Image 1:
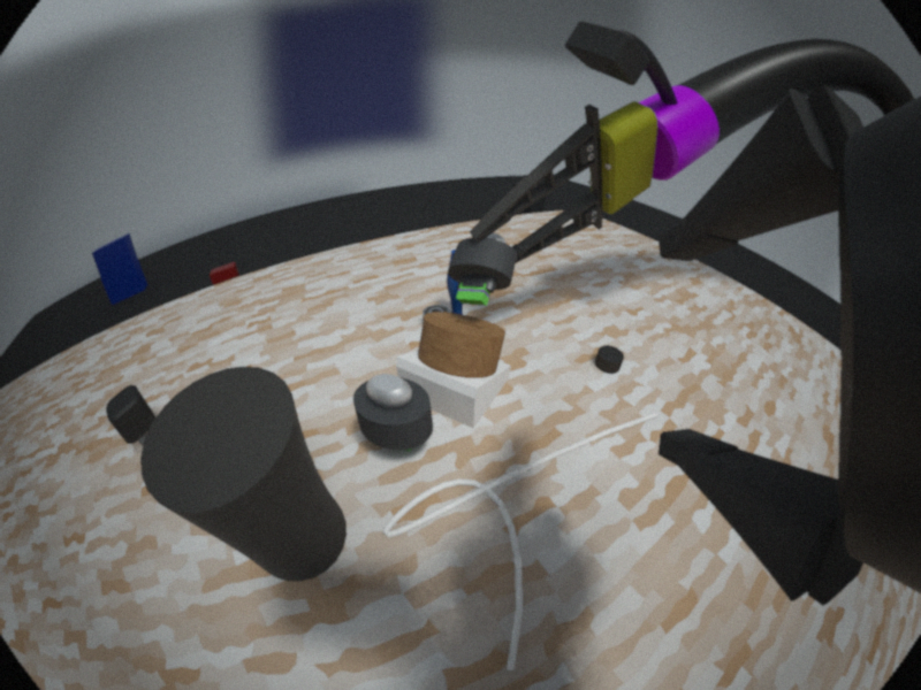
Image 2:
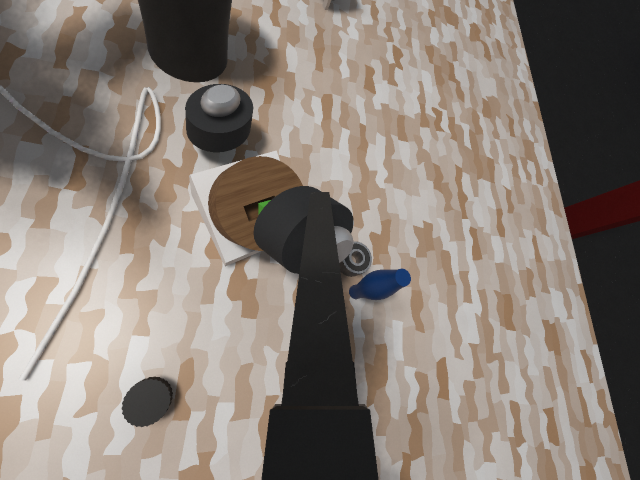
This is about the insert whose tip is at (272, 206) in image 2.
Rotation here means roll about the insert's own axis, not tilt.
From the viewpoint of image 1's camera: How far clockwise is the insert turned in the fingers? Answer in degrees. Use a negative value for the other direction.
-8
